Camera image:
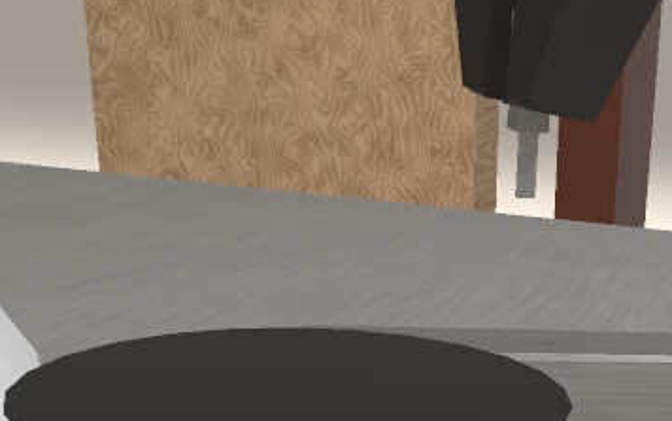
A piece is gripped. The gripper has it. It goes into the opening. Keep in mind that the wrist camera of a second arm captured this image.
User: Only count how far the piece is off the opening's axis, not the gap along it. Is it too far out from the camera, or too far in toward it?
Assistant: Too far out from the camera, 19.6 mm.
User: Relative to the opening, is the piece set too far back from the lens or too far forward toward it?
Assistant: Too far back from the lens, 19.6 mm.
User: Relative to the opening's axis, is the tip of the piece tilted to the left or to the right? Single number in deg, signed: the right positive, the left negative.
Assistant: -1
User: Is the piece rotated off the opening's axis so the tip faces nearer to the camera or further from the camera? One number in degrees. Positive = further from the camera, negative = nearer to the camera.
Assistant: 5
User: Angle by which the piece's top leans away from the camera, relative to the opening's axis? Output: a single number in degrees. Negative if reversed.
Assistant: -5
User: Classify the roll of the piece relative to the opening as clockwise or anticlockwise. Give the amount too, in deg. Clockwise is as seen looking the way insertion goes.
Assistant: Unclear from this view: somewhere between 15° clockwise and 27° anticlockwise. I'd look again from closer, or from another side.
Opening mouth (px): (543, 343)
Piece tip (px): (524, 197)
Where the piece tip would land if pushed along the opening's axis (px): (519, 319)
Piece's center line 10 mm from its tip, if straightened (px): (526, 143)
